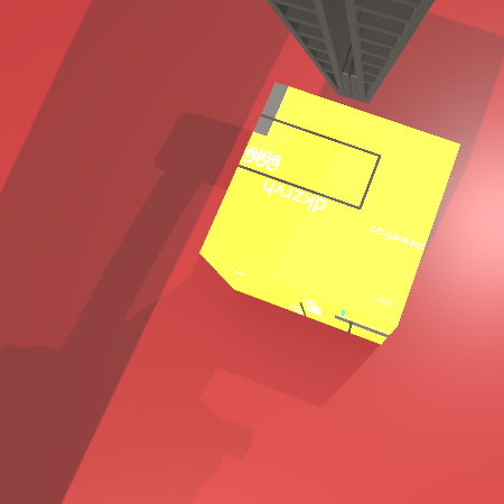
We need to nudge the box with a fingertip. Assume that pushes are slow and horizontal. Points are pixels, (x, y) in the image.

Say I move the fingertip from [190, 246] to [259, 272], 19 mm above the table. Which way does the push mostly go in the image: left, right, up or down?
right

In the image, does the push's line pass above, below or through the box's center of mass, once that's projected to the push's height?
Below it

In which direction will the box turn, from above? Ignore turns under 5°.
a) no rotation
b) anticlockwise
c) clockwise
b
